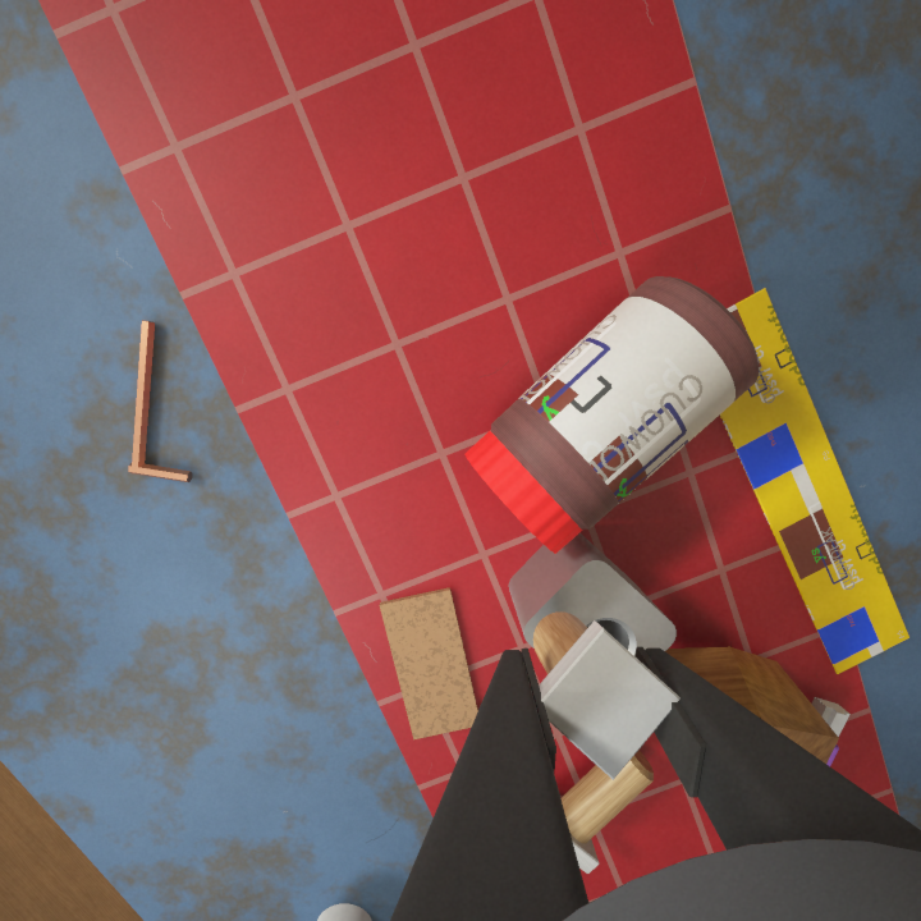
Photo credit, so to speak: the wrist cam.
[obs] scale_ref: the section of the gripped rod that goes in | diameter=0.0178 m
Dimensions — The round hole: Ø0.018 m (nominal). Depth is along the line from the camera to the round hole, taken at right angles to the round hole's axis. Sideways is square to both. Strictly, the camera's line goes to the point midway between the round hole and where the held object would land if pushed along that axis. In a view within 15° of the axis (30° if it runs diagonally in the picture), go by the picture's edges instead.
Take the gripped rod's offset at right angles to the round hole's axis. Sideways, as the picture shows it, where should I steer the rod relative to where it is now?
Further right

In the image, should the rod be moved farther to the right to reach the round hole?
Yes

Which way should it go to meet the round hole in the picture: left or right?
Right

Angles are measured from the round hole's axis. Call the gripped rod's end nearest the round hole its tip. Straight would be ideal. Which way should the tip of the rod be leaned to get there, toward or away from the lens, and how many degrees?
Toward the lens, 12°

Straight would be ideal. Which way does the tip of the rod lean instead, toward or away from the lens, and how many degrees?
Away from the lens, 12°

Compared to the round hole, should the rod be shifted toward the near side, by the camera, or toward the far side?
Toward the far side, 16.4 mm.

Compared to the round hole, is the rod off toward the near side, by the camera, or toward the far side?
Toward the near side, 16.4 mm.

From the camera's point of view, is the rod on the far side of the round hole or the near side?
The near side
